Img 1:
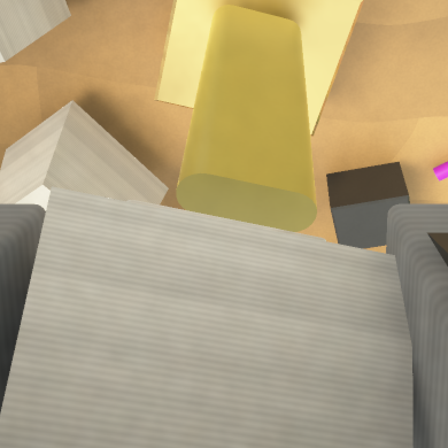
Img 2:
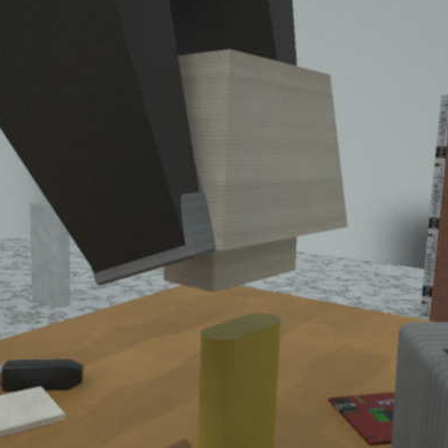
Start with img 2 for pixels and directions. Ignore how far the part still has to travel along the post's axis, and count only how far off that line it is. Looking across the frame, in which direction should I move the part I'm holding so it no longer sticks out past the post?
To the right.
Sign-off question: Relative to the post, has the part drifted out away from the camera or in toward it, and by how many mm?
In toward the camera, 3 mm
